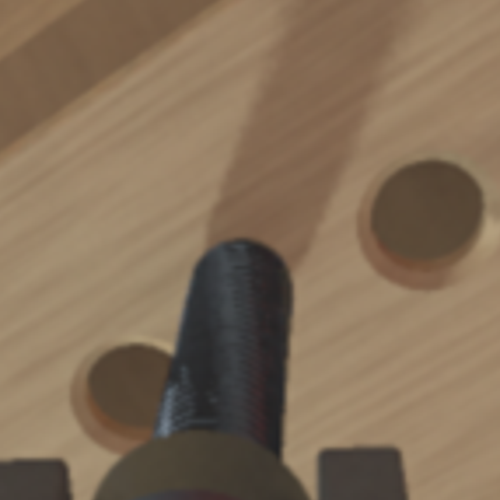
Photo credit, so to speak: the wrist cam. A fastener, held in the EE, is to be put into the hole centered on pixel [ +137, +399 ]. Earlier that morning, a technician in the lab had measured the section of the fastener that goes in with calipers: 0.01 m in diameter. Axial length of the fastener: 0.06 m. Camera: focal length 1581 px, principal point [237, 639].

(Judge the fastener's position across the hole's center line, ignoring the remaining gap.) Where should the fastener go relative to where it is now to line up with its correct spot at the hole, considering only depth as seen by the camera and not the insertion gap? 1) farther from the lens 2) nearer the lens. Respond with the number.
1
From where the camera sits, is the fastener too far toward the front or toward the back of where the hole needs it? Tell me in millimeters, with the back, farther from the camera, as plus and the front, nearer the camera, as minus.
-15.1 mm
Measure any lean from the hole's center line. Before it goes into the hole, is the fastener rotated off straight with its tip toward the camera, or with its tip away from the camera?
It's rotated with its tip away from the camera.
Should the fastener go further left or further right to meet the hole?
left
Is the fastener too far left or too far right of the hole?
right
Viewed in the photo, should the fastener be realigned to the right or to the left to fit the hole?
Left
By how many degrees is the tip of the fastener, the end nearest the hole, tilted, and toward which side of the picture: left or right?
3° to the right
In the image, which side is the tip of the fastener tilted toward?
Right
